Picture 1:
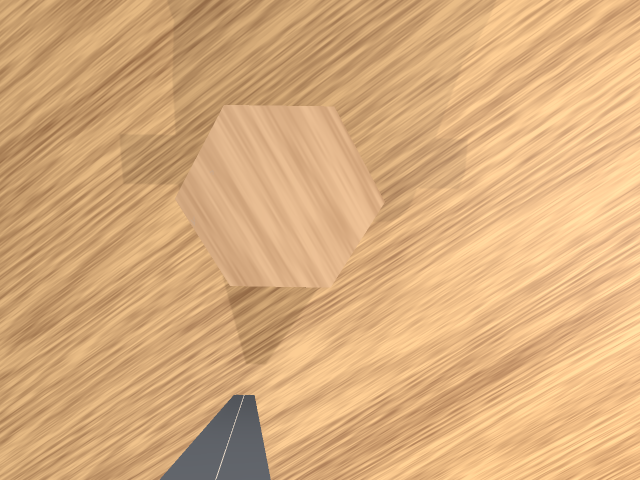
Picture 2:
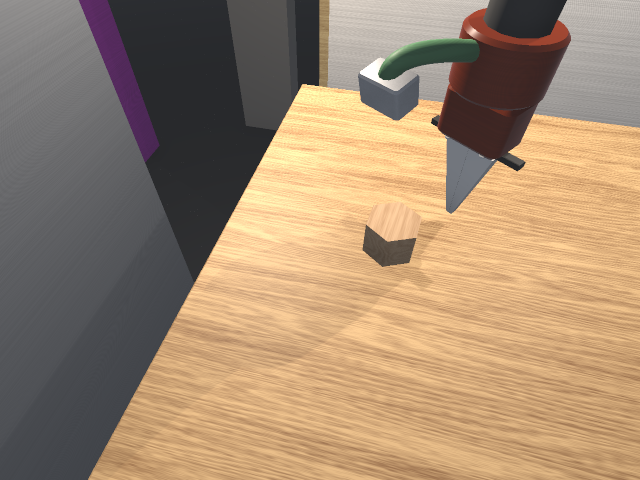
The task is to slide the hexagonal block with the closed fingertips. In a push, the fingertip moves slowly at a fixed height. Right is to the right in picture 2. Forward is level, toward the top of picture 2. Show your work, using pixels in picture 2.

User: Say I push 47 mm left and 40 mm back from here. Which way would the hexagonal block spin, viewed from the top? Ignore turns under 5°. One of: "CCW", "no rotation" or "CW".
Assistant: Center of mass: [391, 234]
Path: [450, 211] to [409, 241]
Looking along the push, its line passes 14 mm left of the center of mass.
Pushing on the left turns it clockwise.
Answer: CW
